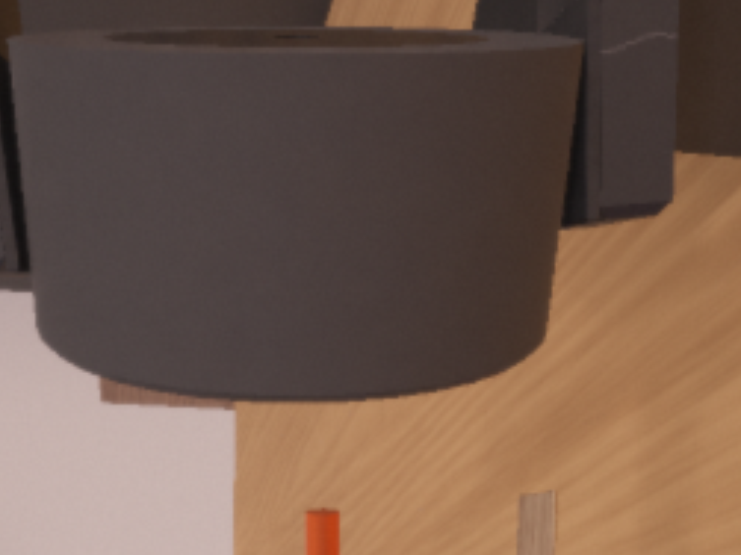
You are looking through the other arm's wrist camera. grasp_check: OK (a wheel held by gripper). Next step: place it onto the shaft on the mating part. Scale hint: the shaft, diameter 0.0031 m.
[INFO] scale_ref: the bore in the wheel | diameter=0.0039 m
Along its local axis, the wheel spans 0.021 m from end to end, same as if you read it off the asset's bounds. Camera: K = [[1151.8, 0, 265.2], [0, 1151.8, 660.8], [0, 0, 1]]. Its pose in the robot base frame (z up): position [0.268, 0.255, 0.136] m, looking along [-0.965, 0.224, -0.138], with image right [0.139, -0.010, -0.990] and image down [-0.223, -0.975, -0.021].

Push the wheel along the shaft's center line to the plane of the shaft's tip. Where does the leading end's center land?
(293, 513)
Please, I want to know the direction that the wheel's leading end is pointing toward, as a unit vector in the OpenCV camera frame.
[0.00, 0.86, 0.51]
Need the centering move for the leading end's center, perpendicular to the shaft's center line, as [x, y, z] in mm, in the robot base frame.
[-0.2, 0.4, -2.6]
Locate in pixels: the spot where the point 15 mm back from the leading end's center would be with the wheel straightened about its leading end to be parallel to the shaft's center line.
(287, 132)
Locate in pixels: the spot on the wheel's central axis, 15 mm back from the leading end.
(293, 131)
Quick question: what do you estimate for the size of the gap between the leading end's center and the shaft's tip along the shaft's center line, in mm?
16 mm
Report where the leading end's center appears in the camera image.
(290, 326)
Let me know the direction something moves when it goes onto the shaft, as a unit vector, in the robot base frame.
[-0.51, -0.86, -0.09]
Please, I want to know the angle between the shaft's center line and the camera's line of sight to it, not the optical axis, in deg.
79 deg
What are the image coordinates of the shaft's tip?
(322, 511)
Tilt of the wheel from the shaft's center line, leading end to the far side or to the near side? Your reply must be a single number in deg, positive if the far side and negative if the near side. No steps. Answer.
13
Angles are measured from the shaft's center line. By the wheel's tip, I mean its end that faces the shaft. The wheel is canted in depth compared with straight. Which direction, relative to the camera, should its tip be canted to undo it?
Toward the camera
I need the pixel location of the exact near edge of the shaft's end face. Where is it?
(322, 515)
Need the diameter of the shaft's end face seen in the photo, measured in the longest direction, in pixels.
35 px
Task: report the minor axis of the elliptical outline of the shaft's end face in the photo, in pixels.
7 px
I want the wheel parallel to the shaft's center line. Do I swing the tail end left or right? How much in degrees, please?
Left, 2 deg
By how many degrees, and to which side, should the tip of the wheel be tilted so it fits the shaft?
2° to the right
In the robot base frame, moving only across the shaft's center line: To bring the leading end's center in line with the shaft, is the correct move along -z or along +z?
-z
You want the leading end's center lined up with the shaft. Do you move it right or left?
Right
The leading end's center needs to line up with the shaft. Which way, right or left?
Right
